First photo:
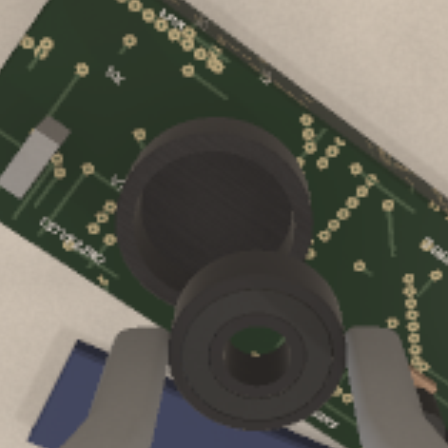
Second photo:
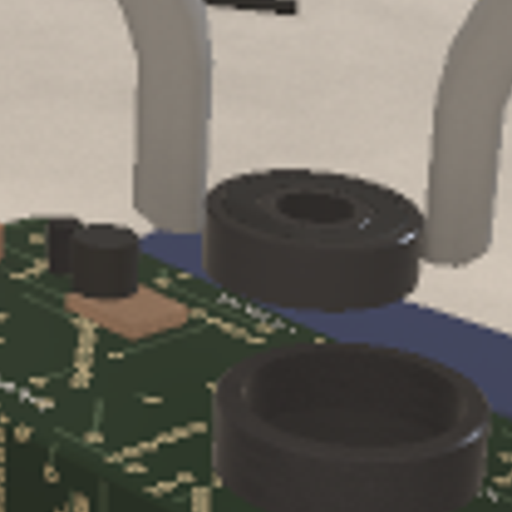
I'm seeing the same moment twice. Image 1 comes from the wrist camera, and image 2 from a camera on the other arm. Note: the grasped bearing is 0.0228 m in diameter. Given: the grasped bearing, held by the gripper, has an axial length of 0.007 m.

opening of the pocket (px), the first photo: [214, 227]
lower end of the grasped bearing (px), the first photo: [257, 326]
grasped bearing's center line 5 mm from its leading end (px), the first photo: [257, 347]
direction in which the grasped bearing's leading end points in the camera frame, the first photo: [-0.01, -0.28, 0.96]
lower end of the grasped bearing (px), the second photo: [311, 268]
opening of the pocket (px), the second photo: [355, 397]
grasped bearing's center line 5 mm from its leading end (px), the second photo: [314, 225]
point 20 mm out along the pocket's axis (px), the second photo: [369, 221]
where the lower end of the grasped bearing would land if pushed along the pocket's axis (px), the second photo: [306, 350]
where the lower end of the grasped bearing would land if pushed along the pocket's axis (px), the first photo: [258, 291]
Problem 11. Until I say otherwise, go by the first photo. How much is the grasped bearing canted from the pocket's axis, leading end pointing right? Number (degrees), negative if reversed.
0
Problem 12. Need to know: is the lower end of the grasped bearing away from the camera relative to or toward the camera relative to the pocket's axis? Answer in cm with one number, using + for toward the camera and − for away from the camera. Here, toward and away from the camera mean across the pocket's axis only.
-0.97
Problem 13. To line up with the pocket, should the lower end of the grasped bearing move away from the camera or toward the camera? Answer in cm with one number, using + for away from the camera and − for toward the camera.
-0.97
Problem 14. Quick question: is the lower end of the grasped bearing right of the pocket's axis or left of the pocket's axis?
right
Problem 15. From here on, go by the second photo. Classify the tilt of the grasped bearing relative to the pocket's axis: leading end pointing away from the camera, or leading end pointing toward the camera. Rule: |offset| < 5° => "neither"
neither
